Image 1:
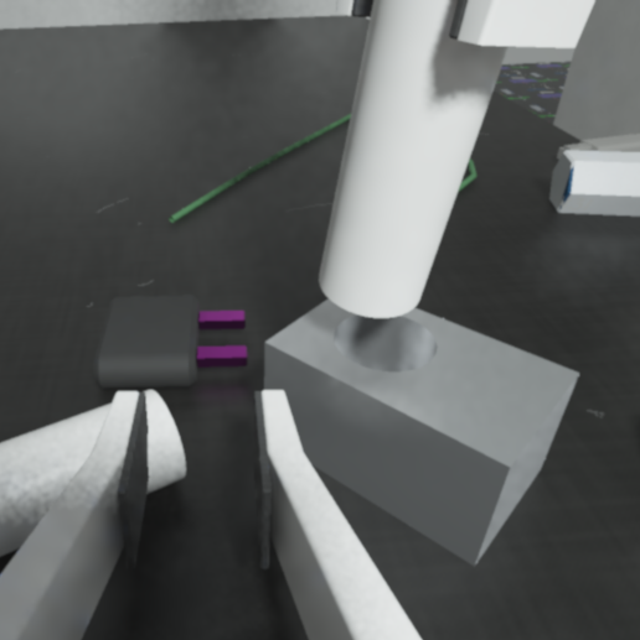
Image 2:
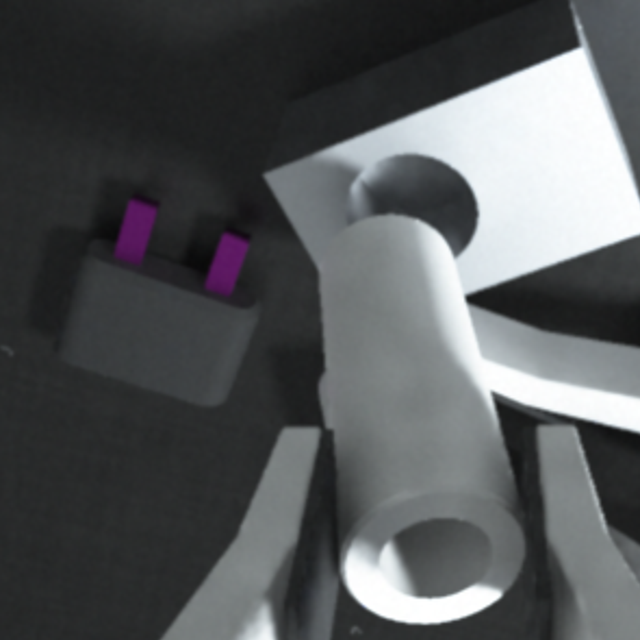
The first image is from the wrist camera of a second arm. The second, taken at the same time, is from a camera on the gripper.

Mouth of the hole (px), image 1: [384, 340]
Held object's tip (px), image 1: [369, 284]
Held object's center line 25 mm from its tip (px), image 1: [392, 198]
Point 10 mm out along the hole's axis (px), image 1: [389, 309]
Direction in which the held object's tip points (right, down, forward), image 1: [-0.05, 0.73, 0.68]
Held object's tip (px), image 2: [387, 274]
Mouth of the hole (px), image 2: [412, 214]
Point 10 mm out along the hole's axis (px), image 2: [410, 239]
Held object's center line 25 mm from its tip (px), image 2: [400, 348]
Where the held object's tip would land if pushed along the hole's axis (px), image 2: [392, 232]
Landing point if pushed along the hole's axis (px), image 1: [362, 335]
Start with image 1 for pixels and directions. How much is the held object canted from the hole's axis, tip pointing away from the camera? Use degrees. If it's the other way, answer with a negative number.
6
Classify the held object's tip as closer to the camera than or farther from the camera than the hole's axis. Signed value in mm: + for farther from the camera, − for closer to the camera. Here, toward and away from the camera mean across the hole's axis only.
1
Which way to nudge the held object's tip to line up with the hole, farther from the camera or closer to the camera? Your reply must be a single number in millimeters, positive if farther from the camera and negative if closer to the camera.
-1
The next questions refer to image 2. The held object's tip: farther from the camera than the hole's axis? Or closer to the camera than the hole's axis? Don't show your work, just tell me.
Farther
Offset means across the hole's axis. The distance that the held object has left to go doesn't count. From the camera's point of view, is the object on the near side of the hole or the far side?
The far side.
